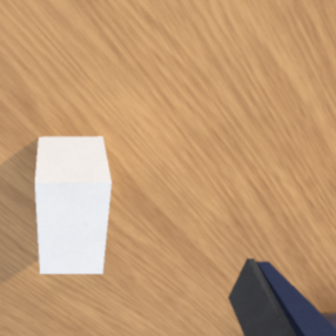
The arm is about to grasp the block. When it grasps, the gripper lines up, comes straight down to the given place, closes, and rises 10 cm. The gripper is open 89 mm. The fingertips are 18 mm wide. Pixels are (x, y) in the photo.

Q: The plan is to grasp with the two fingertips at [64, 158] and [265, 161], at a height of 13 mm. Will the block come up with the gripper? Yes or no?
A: No
